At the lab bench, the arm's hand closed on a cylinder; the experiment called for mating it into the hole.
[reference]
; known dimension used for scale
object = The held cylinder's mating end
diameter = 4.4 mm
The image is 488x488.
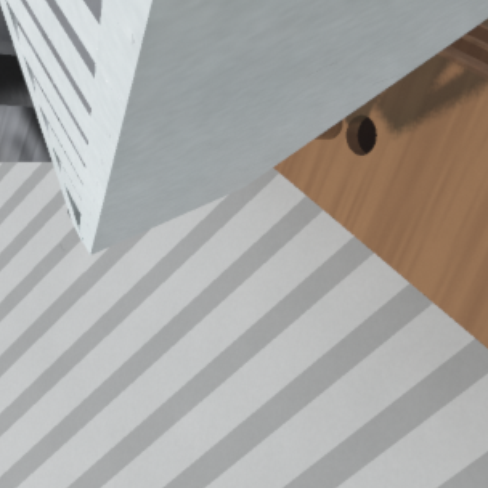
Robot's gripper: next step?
Tilt the cylinder's rear end 9° away from the camera, pivoting on its tip. Move the cylinder 1.5 mm down in the image and 1.1 mm toward the camera. Then guide it straight in.
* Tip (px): (329, 122)
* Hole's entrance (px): (361, 135)
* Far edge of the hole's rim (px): (346, 134)
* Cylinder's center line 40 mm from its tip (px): (71, 112)
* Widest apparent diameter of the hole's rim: 40 px
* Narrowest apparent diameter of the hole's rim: 31 px
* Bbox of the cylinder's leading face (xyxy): [315, 105, 344, 139]
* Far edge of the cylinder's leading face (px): (315, 122)
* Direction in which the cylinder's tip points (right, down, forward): [0.76, 0.05, 0.65]
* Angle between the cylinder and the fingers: 59°
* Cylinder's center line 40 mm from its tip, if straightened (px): (40, 110)
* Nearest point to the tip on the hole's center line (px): (335, 134)
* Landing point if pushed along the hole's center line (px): (355, 123)
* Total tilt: 9°
